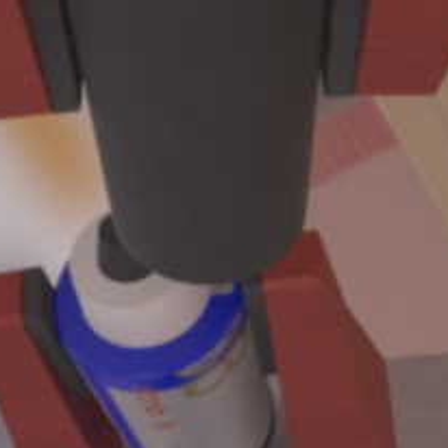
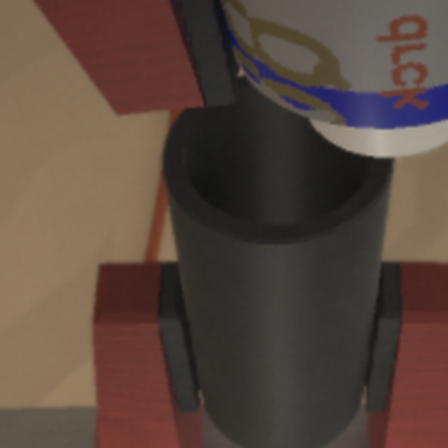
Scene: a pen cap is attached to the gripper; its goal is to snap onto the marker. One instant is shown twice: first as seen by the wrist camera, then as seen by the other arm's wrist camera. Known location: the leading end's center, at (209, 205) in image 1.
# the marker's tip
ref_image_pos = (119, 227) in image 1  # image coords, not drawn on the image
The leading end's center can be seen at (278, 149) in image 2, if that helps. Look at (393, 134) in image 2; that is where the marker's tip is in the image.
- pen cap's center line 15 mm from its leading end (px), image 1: (203, 103)
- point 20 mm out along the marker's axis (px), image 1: (64, 97)
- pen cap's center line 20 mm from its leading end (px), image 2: (280, 280)
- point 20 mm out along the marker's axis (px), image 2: (399, 270)
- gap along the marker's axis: 1 mm
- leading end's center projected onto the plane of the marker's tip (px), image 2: (276, 139)
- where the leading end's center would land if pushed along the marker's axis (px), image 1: (211, 212)

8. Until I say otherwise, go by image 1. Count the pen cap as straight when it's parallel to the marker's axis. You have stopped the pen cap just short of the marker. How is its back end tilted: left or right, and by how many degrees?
Right, 7°

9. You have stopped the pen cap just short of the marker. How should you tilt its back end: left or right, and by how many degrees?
Left, 7°
